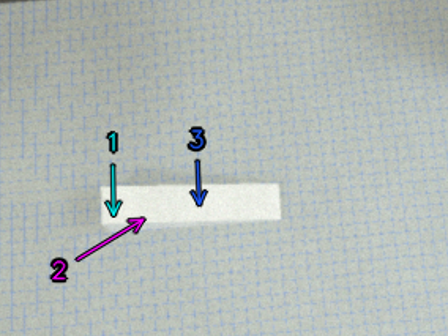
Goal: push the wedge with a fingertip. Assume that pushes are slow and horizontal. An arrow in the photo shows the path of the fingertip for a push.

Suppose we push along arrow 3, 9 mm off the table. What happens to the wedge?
It slides, and turns clockwise by about 20° (seen from above).
